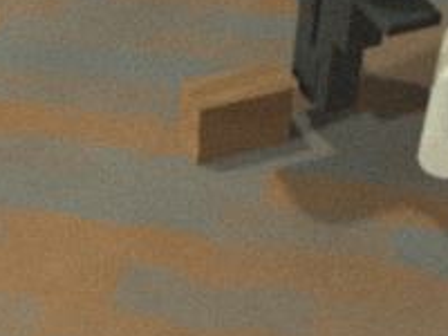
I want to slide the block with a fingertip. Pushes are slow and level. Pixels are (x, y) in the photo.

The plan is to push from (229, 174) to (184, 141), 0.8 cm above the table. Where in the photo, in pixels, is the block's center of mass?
(235, 112)

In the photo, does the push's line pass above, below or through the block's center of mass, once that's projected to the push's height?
Below it

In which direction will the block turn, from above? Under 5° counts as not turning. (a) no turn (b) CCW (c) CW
c
